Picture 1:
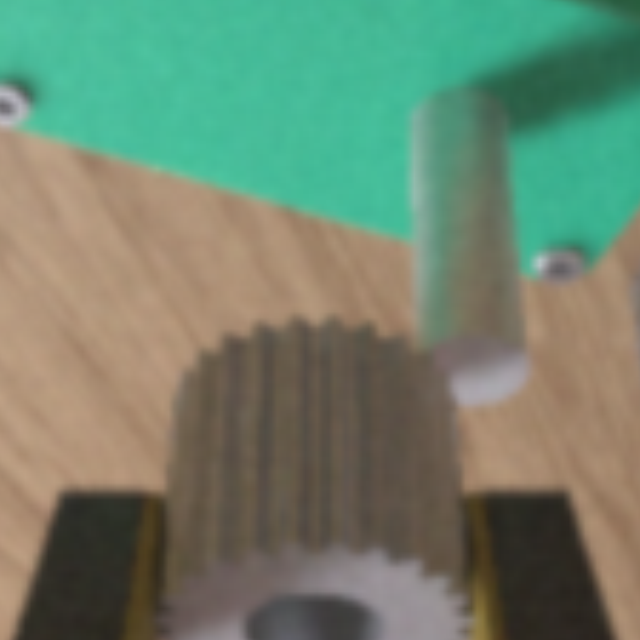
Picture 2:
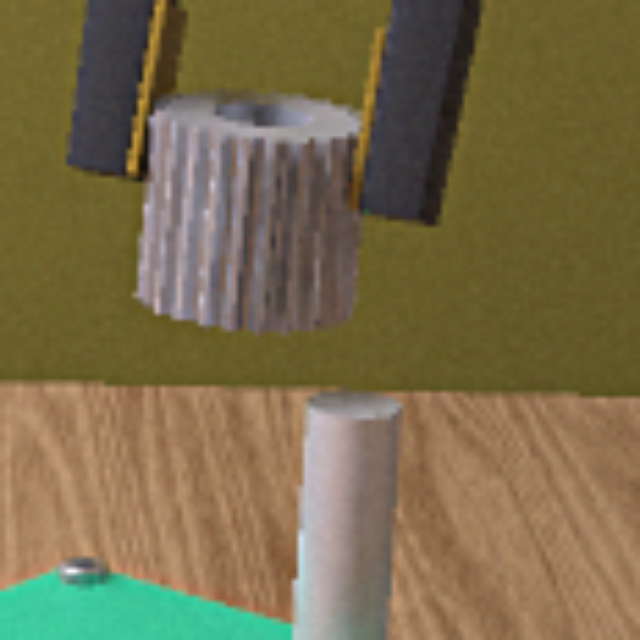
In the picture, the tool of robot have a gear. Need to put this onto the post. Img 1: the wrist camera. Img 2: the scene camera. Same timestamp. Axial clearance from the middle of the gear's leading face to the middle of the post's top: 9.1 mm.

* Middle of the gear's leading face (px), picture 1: [314, 406]
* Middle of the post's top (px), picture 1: [472, 370]
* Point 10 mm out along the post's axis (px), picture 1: [476, 453]
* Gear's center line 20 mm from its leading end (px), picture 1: [314, 597]
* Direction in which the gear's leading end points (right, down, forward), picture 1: [0.00, -0.70, 0.72]
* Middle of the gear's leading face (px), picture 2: [245, 302]
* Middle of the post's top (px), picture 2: [354, 404]
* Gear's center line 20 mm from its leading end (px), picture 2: [260, 140]
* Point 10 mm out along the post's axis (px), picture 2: [359, 321]
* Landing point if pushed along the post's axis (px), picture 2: [240, 376]
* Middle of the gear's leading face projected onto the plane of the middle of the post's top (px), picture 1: [317, 331]
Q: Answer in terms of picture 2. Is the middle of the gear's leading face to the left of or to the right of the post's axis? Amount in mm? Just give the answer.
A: Left, 14 mm
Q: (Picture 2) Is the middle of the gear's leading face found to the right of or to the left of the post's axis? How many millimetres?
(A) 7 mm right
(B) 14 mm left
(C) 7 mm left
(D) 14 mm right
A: B
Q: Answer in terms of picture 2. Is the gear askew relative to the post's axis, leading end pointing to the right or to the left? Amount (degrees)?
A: Left, 2°
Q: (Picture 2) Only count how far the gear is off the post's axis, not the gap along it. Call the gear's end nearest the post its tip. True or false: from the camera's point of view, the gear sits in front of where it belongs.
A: False
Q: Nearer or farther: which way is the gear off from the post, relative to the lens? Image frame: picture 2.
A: Farther
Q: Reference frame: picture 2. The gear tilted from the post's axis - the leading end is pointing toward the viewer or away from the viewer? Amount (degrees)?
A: 0°
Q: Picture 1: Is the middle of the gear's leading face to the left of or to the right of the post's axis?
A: Left
